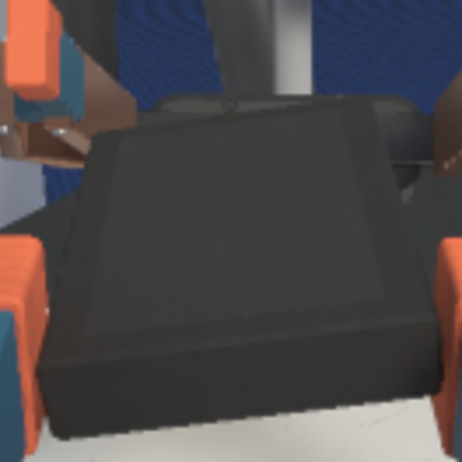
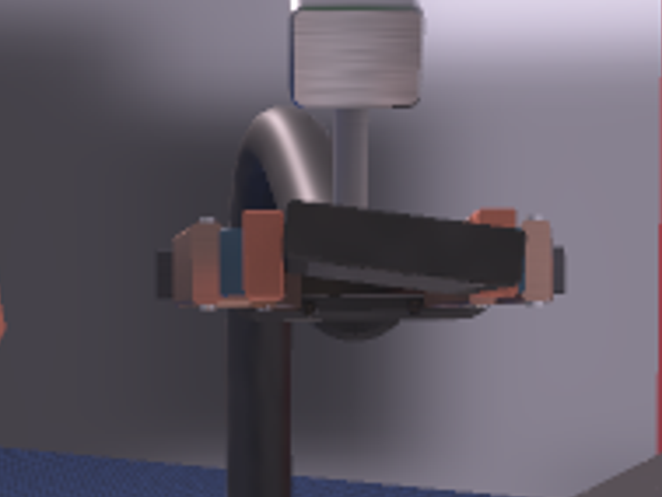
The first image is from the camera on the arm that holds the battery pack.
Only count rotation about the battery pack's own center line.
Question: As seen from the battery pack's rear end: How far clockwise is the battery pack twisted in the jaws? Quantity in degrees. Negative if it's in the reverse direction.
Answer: -8
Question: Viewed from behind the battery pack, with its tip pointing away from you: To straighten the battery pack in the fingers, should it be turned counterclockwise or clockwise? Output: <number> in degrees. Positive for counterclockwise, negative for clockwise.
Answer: -8
